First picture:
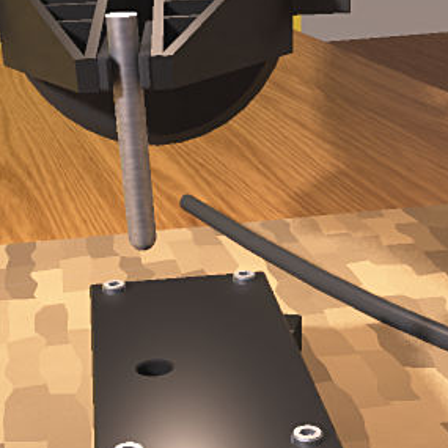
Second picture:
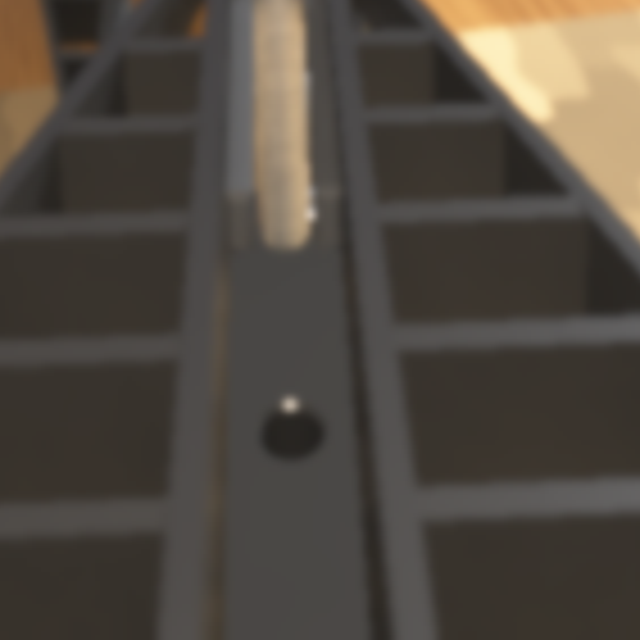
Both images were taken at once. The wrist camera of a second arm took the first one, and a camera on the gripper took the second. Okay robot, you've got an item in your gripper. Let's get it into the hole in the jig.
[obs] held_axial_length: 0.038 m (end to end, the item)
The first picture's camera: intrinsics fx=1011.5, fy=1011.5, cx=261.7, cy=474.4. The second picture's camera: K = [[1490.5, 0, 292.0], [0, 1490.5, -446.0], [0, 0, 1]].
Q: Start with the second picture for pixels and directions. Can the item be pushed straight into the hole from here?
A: Yes. It's lined up and straight, so push it straight in.
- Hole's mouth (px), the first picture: (154, 367)
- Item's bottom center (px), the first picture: (143, 249)
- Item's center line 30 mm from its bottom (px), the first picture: (126, 70)
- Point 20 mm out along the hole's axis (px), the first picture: (145, 266)
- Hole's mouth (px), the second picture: (291, 430)
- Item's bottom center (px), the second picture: (285, 244)
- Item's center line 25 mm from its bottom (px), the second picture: (278, 23)
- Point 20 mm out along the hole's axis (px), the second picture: (284, 268)
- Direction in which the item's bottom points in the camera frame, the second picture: [0.02, 0.97, 0.26]
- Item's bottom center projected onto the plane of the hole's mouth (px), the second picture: (292, 432)
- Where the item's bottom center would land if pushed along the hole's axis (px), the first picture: (154, 367)
